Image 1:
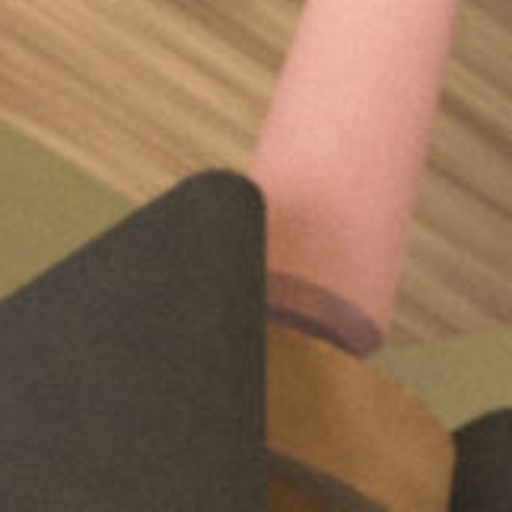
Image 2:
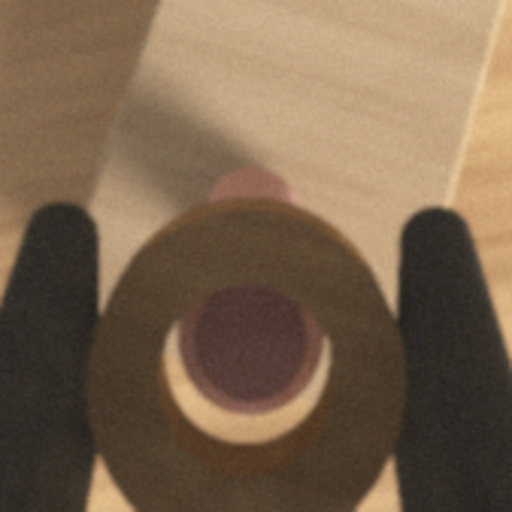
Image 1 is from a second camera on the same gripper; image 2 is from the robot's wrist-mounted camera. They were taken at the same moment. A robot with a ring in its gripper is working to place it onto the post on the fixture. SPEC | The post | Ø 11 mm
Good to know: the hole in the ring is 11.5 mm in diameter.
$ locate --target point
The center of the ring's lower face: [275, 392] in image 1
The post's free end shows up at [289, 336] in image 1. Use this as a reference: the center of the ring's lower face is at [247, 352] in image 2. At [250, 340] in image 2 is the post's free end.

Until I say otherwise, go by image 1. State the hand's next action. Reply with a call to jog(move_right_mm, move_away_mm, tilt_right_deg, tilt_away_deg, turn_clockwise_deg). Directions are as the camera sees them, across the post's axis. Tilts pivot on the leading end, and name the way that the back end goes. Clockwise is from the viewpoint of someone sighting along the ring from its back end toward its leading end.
jog(-0.1, -0.2, 0, 0, 0)
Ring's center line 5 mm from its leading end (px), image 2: [246, 376]
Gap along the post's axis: 3.1 mm
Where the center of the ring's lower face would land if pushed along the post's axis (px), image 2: [247, 339]
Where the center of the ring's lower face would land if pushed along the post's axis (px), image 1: [290, 338]
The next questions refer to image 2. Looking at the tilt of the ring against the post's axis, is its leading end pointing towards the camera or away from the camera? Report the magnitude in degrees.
0°
